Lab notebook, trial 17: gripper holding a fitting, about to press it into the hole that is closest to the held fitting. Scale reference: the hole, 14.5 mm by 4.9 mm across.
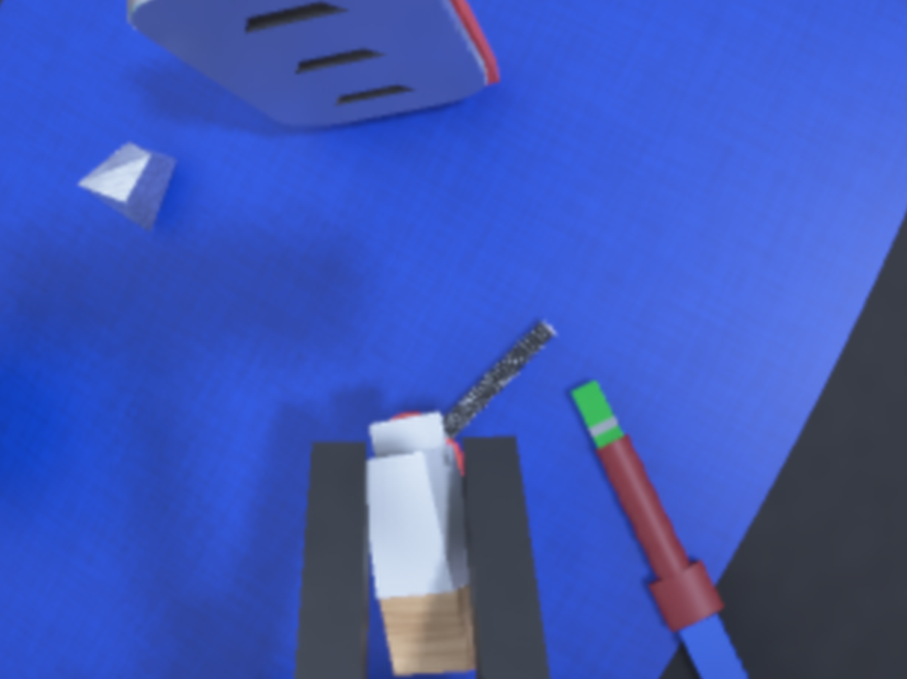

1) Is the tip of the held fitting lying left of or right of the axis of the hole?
Right
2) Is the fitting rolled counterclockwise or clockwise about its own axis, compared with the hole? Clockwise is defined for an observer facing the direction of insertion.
Counterclockwise
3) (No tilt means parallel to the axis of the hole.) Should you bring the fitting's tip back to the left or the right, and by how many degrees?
The right, 3°
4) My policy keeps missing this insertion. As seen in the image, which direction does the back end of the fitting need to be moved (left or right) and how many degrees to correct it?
Left, 3 degrees
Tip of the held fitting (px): [400, 419]
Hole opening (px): [336, 60]
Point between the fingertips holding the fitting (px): [414, 463]
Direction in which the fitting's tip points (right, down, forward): [-0.19, -0.95, 0.24]
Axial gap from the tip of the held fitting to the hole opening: 58 mm
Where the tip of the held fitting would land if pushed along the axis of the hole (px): [351, 57]
